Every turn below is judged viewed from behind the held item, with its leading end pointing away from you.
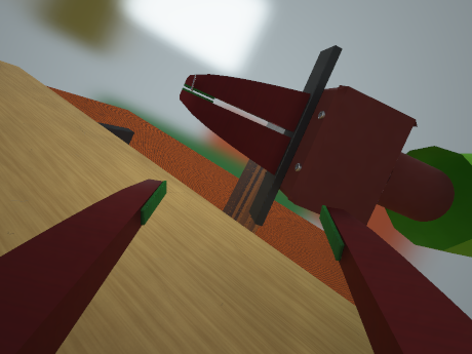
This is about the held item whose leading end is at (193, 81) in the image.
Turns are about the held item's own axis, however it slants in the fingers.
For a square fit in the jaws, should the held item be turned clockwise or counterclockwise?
counterclockwise
